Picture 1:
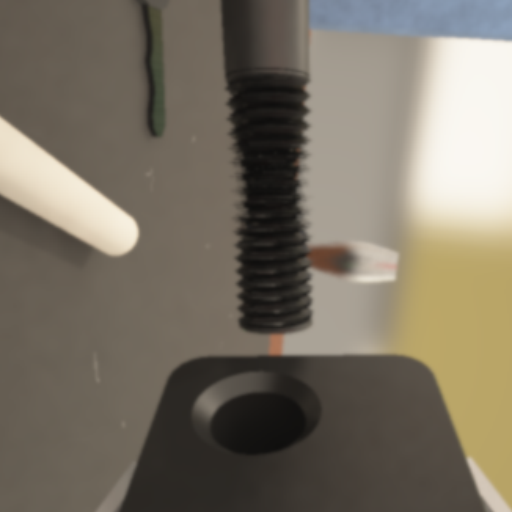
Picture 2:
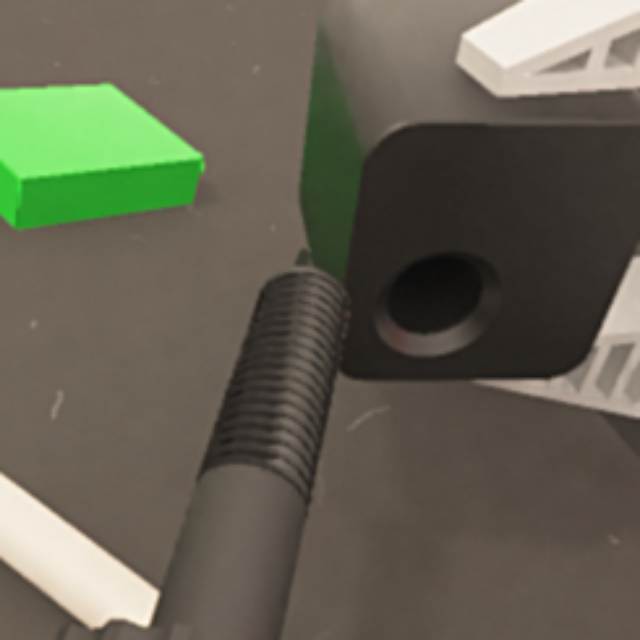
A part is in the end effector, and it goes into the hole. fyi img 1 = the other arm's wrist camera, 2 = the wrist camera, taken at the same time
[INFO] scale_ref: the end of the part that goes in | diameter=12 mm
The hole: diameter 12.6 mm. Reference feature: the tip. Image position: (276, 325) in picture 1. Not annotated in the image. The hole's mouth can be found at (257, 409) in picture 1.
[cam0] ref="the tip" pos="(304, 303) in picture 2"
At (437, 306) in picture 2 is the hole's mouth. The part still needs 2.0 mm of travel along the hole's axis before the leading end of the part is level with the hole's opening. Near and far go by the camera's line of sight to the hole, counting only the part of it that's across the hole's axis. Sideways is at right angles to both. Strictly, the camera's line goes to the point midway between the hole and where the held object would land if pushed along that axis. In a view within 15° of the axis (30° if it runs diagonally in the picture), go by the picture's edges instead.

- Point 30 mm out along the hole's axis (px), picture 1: (241, 170)
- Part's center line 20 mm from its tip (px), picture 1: (271, 191)
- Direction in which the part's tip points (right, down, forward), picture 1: [0.02, 0.96, 0.29]
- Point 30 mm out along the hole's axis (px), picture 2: (498, 474)
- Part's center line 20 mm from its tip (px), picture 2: (275, 408)
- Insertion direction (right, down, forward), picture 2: [-0.03, -0.73, 0.69]
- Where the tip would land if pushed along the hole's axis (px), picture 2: (302, 294)
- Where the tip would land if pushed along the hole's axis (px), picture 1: (276, 336)
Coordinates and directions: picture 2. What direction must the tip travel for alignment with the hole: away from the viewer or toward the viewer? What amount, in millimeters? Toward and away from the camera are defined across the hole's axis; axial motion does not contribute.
8.3 mm away
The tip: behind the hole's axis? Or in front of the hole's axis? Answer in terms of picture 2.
In front
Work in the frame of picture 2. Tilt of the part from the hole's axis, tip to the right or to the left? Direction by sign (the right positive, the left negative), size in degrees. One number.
15
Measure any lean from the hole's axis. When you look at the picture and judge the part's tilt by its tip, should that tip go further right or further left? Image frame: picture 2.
The tip should go further left.
